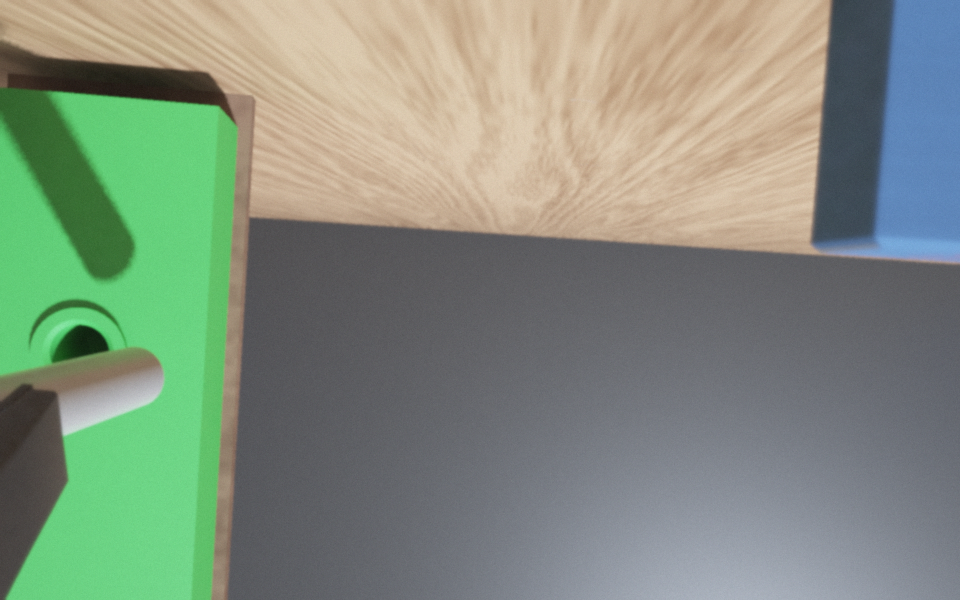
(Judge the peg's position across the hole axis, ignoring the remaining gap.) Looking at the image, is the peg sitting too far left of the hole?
No
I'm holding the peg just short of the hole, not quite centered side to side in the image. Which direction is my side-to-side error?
Rightward.
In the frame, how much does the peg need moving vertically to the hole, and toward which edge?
2.0 mm, toward the top edge
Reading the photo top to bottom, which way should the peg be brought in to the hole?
Toward the top
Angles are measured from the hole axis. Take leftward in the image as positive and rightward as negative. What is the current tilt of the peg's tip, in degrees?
-11°
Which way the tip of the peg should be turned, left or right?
It should be turned to the left.
